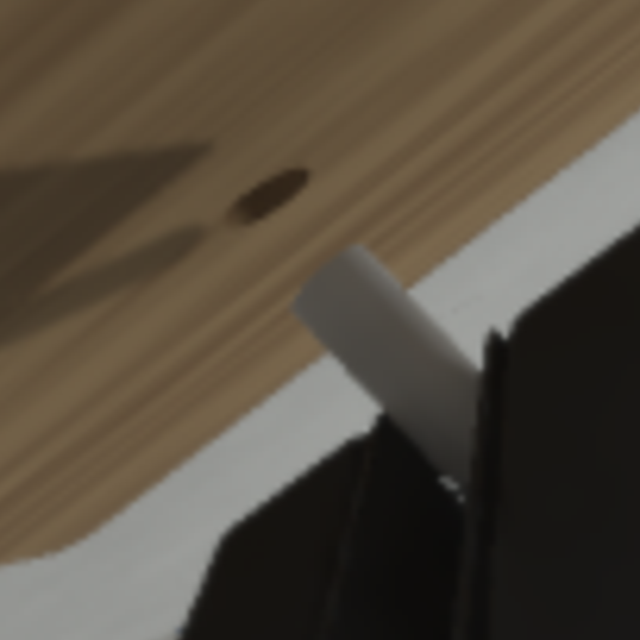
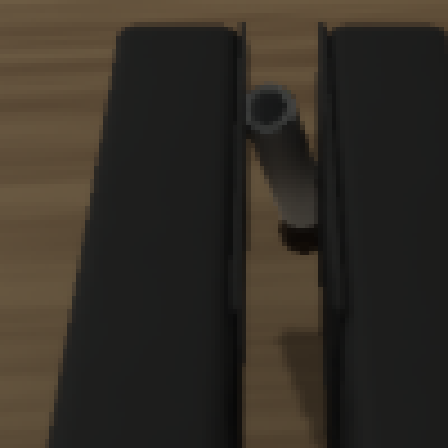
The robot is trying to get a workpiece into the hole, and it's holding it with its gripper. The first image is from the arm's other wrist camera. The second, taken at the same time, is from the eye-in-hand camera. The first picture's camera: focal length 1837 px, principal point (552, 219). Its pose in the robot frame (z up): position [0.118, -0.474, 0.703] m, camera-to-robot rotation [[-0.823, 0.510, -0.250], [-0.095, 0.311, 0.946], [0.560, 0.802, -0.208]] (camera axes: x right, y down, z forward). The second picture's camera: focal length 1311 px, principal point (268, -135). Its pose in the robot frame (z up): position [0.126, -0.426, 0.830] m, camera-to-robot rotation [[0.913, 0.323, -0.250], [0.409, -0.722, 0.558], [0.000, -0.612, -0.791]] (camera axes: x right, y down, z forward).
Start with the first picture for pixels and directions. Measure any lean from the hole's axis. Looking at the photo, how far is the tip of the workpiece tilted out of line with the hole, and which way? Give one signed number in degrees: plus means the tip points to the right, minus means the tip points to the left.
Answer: -9°
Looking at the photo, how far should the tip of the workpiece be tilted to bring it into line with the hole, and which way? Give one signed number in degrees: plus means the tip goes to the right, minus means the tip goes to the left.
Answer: 9°
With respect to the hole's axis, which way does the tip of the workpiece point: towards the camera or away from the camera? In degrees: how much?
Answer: away, 3°
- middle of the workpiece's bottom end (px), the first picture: (328, 279)
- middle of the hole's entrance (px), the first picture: (266, 198)
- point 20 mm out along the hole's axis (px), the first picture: (440, 463)
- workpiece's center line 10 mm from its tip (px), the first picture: (435, 394)
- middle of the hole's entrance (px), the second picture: (303, 230)
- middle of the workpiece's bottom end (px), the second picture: (302, 204)
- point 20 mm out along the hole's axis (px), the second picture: (307, 162)
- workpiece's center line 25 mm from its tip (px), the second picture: (269, 112)
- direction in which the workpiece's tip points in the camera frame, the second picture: [0.16, 0.60, 0.78]
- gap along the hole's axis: 6.4 mm
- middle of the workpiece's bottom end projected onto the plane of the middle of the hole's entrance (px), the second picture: (301, 224)
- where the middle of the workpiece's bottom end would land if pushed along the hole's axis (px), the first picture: (274, 197)
